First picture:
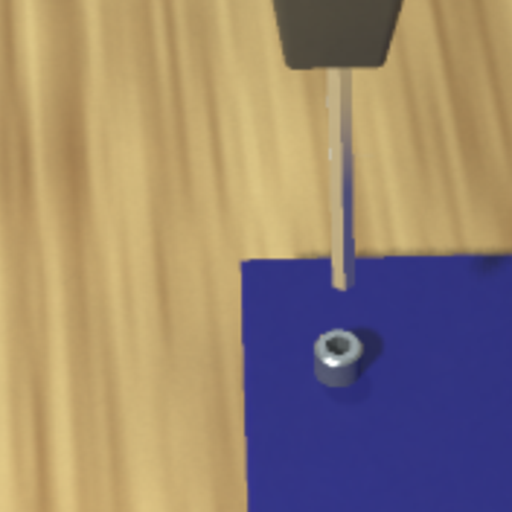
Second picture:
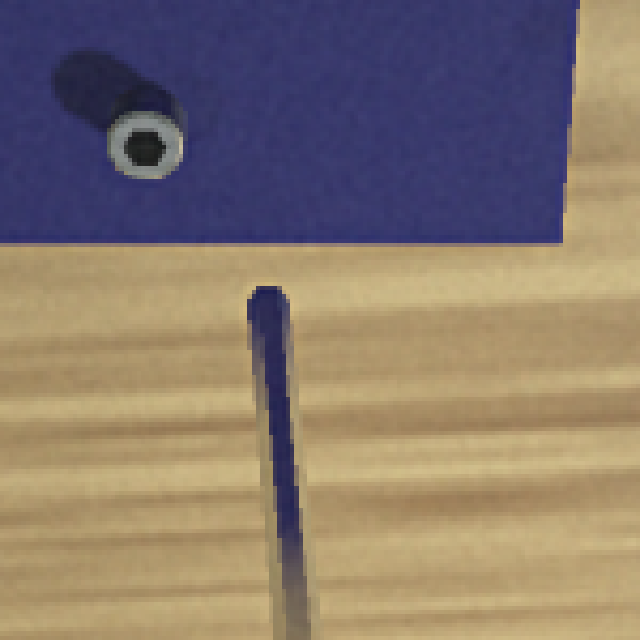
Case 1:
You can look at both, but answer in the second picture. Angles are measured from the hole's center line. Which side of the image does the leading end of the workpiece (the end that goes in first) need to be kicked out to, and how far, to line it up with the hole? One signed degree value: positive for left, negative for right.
-4°

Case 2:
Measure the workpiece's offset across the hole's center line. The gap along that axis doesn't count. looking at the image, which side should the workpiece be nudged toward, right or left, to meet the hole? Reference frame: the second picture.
left

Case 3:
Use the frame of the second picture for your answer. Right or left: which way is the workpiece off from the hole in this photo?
It's off to the right.

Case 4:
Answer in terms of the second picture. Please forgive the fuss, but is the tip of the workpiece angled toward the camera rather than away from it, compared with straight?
Yes
